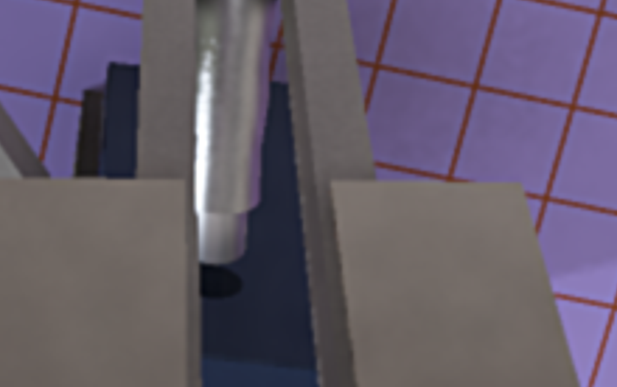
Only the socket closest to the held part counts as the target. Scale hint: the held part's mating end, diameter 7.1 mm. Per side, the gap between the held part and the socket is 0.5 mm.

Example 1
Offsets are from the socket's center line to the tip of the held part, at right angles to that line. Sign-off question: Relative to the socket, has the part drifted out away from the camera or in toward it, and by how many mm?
In toward the camera, 5.2 mm

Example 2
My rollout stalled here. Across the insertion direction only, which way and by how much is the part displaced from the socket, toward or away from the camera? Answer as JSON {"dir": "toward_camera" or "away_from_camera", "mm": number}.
{"dir": "toward_camera", "mm": 5.2}

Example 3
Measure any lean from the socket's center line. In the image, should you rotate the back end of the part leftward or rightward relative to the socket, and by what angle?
Rightward, 3°

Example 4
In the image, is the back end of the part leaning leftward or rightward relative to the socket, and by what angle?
Leftward, 3°

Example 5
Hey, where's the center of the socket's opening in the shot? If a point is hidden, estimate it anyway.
(207,280)

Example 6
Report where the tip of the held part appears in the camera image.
(211,249)

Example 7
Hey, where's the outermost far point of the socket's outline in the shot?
(209,263)

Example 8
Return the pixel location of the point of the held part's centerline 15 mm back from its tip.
(222,120)

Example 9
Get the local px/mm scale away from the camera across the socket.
4.2

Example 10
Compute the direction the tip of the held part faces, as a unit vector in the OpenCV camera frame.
[-0.07, 0.97, 0.22]

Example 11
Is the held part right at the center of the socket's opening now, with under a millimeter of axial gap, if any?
no

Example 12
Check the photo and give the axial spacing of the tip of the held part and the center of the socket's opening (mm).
6.3

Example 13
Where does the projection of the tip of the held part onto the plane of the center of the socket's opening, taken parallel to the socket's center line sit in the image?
(203,302)

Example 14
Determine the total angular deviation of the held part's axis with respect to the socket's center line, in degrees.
3
